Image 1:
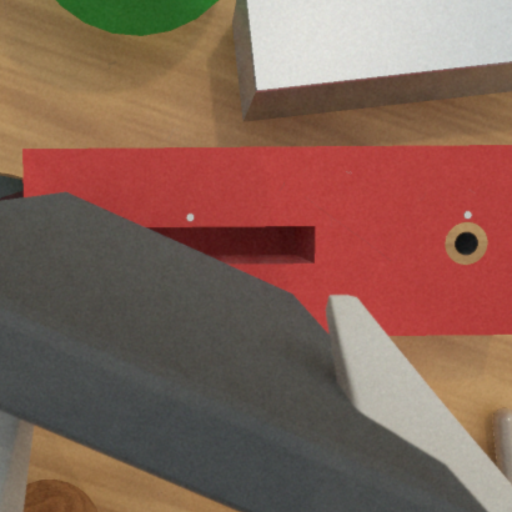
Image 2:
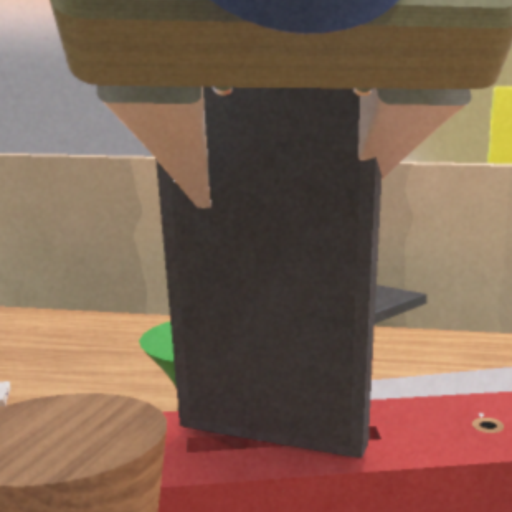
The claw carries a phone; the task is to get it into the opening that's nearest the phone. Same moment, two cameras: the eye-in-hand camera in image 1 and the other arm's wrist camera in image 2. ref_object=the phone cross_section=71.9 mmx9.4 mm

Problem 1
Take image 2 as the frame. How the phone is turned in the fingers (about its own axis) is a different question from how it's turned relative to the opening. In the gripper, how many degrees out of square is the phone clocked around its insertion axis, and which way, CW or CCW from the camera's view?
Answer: 25° CW

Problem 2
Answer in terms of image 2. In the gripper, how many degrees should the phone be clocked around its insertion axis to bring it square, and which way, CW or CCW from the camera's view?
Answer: 25° CCW
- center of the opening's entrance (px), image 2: (284, 438)

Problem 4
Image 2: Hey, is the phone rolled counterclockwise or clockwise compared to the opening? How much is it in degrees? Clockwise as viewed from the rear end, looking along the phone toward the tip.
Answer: 25° clockwise

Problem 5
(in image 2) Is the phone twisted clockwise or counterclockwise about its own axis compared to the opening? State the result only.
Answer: clockwise

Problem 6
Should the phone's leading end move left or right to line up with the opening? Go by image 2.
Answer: right

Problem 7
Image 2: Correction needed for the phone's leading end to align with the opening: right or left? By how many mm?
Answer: 4.5 mm right

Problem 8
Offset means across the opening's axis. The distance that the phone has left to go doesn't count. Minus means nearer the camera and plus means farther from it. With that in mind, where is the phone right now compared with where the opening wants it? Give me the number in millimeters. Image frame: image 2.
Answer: -3.6 mm
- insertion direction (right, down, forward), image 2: [-0.02, 0.90, 0.43]
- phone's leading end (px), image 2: (272, 437)

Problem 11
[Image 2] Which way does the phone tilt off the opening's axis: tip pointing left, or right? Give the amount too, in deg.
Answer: 0°
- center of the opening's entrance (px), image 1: (190, 245)
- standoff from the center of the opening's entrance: 2.6 mm
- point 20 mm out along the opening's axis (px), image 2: (283, 391)
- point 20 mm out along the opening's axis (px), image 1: (191, 250)
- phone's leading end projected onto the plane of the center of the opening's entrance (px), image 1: (174, 256)
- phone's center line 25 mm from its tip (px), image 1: (172, 269)
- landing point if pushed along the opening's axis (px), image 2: (272, 443)
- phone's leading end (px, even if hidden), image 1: (174, 257)

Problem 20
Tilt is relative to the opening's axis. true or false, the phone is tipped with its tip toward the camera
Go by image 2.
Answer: false

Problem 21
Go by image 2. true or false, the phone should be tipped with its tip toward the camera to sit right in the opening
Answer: true
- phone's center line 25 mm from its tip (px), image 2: (271, 378)
